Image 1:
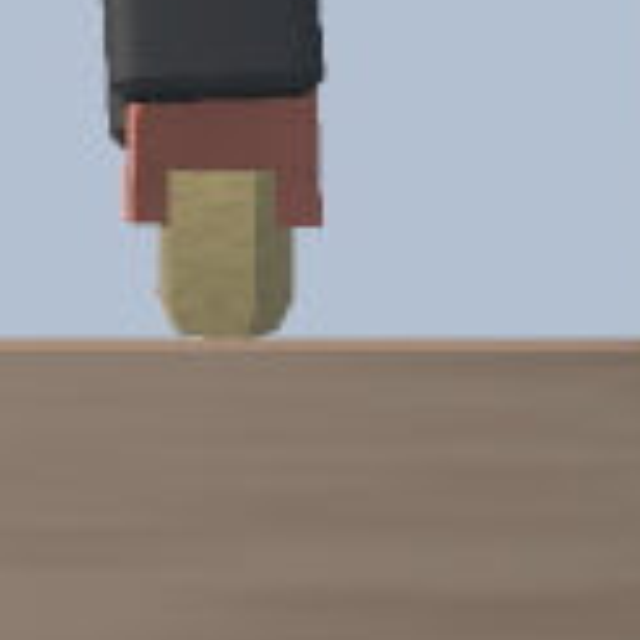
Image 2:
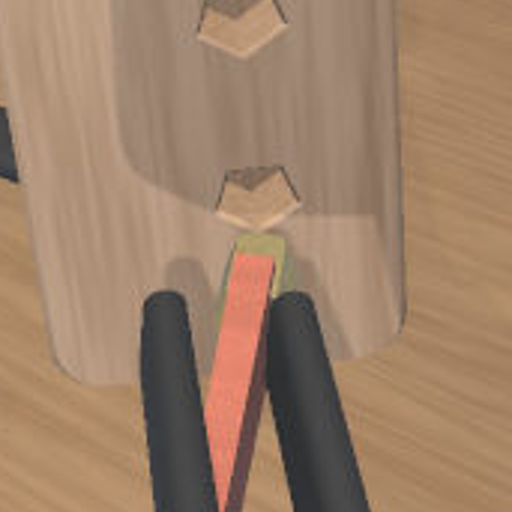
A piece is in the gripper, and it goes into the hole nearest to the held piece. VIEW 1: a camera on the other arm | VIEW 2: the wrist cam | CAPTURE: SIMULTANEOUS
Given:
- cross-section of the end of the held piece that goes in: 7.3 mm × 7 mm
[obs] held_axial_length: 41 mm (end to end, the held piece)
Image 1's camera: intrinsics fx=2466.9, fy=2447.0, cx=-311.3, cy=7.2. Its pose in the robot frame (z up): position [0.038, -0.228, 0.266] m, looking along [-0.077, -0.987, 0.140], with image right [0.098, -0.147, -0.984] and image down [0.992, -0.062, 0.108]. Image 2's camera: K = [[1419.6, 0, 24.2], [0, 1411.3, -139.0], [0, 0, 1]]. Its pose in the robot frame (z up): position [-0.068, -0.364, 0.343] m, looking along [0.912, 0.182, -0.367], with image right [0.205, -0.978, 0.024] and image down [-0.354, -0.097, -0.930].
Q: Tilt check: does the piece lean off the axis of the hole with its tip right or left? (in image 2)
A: Right
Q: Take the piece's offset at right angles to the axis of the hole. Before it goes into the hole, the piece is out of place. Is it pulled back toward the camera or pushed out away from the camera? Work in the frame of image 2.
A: Pushed out
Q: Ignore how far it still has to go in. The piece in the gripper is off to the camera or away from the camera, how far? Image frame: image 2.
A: Away from the camera, 3.7 mm.
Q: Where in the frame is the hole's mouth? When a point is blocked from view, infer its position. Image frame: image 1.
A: (154, 397)
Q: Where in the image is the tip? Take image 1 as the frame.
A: (221, 331)
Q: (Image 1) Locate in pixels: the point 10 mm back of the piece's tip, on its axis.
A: (221, 147)
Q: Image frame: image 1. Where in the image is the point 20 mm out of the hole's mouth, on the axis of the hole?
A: (135, 41)
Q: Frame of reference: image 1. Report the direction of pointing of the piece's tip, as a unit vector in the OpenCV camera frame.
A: [0.00, 1.00, 0.01]
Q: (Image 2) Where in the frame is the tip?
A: (264, 253)
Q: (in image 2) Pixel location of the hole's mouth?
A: (257, 198)
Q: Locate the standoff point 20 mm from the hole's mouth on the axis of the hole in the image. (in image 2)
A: (294, 349)
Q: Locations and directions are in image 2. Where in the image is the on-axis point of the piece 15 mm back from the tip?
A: (241, 370)
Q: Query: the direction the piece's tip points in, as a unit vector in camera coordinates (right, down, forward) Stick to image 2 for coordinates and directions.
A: [0.28, -0.45, 0.85]
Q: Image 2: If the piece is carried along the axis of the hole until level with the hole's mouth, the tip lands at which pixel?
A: (258, 228)
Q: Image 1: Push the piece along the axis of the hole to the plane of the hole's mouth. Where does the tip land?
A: (225, 397)
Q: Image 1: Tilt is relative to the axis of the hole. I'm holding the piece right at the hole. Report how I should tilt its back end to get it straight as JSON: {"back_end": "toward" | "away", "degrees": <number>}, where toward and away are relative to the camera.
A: {"back_end": "away", "degrees": 16}
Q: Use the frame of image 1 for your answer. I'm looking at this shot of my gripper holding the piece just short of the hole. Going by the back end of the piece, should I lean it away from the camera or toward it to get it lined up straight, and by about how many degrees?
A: Away from the camera, 16°
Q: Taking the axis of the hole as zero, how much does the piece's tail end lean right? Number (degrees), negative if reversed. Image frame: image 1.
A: +3
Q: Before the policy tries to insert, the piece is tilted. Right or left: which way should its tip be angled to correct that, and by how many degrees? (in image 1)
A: Right, 3 degrees
